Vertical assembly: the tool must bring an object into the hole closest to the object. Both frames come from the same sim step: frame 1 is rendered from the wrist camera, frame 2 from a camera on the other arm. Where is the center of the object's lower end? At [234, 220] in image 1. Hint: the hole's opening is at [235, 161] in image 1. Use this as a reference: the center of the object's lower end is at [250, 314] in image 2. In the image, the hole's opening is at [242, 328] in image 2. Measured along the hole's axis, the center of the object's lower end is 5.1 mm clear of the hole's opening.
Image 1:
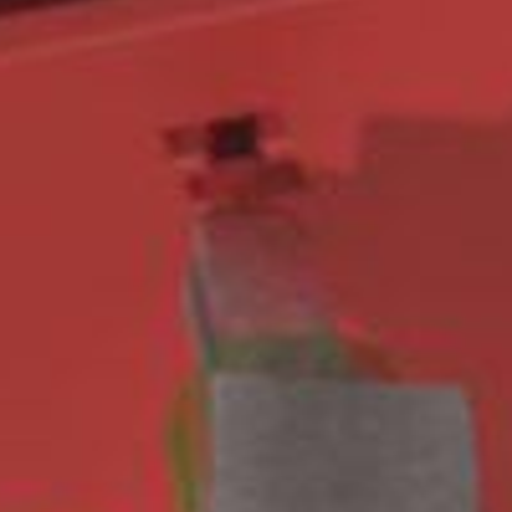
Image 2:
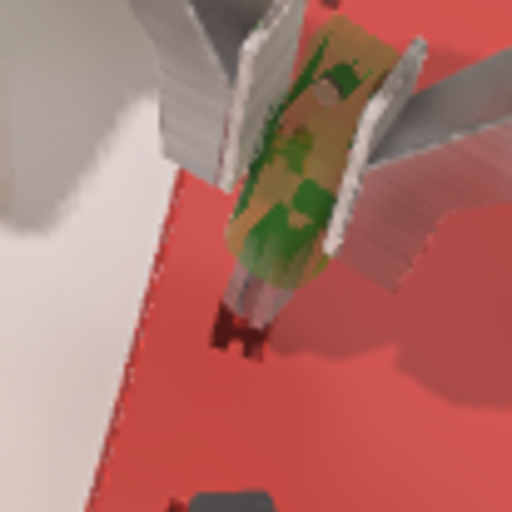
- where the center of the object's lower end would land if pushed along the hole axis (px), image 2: [242, 328]
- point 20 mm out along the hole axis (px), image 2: [278, 268]
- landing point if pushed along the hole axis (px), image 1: [235, 160]
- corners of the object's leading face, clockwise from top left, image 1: [213, 201], [265, 201], [255, 240], [203, 239]
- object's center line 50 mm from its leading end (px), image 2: [350, 62]
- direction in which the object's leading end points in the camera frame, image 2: [-0.05, 0.58, 0.81]

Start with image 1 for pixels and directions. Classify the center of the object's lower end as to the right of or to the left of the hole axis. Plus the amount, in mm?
0.0 mm
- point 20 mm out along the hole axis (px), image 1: [233, 414]
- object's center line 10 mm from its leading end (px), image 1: [263, 335]

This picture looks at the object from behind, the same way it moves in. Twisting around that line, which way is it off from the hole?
Clockwise.

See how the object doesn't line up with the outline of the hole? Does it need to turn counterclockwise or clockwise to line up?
counterclockwise

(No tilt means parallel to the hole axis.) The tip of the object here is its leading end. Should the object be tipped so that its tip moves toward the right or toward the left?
Its tip should move toward the right.

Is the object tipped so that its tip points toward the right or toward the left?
Its tip points toward the left.
